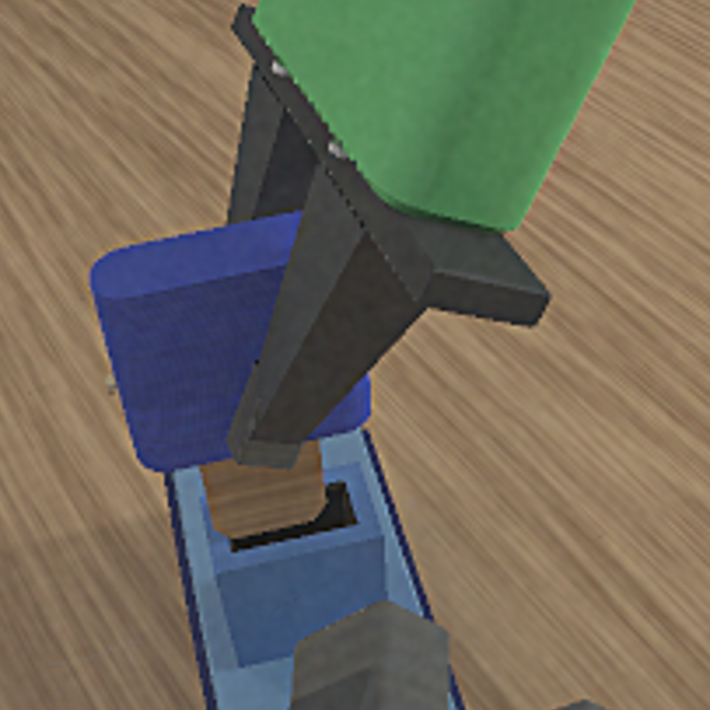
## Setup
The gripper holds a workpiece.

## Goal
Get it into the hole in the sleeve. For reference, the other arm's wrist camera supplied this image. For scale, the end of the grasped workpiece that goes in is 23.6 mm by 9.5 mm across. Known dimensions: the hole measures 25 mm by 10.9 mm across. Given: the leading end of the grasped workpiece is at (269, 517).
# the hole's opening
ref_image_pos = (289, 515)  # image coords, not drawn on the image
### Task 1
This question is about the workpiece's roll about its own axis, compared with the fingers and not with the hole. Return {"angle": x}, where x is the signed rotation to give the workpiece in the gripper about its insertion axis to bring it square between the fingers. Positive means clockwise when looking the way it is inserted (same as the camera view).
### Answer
{"angle": -5}

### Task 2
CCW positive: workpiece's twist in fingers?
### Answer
-5°

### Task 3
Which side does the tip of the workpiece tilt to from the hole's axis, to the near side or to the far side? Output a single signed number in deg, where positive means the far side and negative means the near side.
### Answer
0
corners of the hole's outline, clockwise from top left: (226, 509), (341, 484), (352, 522), (235, 548)
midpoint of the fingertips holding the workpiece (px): (242, 414)
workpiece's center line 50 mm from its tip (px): (238, 337)
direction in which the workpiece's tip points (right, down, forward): [-0.01, 0.63, 0.78]
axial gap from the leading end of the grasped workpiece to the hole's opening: 0.5 mm
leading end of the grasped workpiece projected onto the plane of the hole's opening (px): (269, 518)
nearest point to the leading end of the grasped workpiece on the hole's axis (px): (288, 514)
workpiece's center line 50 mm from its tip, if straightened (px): (238, 337)
